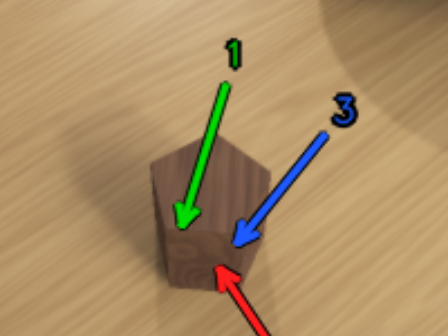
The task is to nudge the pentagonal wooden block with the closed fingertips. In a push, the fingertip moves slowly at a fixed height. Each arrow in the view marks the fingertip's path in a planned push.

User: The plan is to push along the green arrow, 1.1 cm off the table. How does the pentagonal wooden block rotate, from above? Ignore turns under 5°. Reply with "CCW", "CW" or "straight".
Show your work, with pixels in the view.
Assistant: The push goes from (225, 85) to (182, 225).
In the view, it goes mostly down.
The center of mass is at (208, 217). Projected to the push's height, it's at (208, 230).
The push's line passes left of the center of mass.
Pushing down, left of the center of mass, turns it counterclockwise.
Answer: CCW
